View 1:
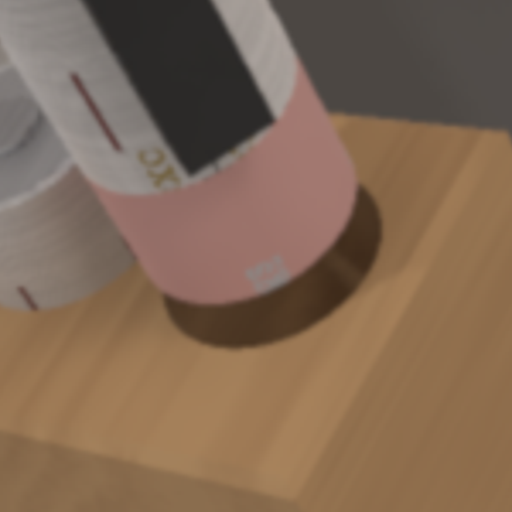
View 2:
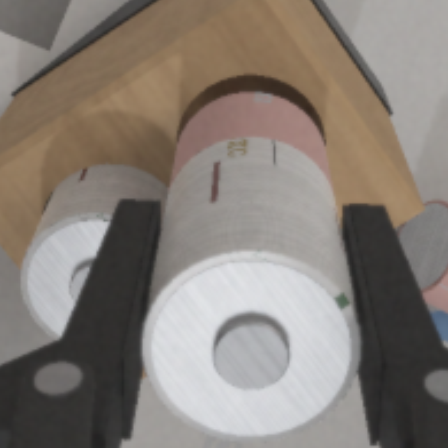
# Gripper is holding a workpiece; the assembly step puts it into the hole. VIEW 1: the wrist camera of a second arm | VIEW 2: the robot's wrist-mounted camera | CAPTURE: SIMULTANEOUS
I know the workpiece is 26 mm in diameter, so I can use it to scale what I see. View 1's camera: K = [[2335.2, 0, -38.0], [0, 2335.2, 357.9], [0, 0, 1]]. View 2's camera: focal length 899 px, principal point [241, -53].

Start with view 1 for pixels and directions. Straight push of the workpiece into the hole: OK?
Yes. It's lined up and straight, so slide it straight in.
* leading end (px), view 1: [247, 216]
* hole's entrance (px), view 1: [270, 257]
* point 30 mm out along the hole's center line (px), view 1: [165, 75]
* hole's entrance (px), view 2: [250, 145]
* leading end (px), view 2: [250, 162]
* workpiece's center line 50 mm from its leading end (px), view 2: [251, 350]
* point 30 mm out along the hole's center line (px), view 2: [250, 232]
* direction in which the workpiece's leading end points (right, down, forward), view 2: [0.01, -0.21, 0.98]
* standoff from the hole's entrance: 7 mm
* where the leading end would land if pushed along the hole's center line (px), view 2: [250, 144]
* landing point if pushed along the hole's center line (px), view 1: [270, 256]
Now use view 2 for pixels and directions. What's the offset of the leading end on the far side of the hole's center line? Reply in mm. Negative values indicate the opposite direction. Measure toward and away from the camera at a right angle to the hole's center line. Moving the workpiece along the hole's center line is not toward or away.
0
